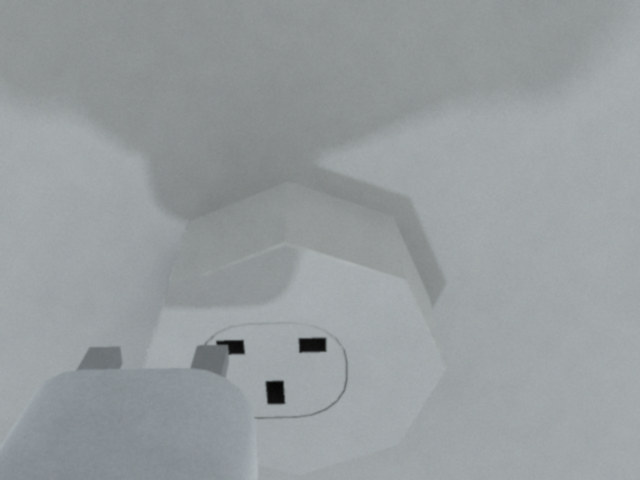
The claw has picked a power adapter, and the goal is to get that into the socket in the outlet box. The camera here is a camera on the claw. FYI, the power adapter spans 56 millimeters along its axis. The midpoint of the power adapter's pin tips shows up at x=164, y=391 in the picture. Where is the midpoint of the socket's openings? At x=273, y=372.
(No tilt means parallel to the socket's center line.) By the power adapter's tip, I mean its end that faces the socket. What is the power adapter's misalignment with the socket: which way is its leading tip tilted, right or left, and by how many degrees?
Right, 2 degrees

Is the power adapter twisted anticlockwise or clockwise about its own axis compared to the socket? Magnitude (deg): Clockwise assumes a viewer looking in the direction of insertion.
clockwise, 1°

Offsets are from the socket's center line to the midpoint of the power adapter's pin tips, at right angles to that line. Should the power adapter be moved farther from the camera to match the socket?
Yes

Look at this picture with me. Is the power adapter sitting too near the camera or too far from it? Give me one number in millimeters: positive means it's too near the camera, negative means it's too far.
+22.8 mm

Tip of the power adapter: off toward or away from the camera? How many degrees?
Away, 9°

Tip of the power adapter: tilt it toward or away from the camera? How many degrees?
Toward, 9°
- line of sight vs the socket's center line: 43°
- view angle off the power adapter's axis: 37°
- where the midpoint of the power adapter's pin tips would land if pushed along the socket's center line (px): x=188, y=294
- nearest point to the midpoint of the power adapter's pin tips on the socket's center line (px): x=267, y=475
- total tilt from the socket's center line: 9°
